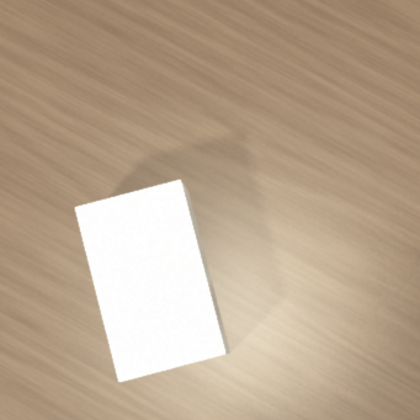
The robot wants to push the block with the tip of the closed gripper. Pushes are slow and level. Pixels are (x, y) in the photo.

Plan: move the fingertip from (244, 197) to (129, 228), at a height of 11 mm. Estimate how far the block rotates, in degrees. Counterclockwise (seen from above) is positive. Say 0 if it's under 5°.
38
